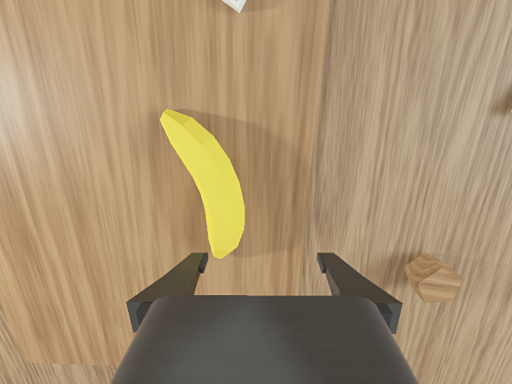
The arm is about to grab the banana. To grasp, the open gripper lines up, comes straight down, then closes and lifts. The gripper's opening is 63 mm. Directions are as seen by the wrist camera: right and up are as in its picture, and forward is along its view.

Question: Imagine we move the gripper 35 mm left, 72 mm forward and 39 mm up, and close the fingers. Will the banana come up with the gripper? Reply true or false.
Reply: true

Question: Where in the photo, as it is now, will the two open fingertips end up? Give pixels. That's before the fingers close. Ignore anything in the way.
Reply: (183, 189) and (255, 189)

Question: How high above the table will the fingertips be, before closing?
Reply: 11 mm
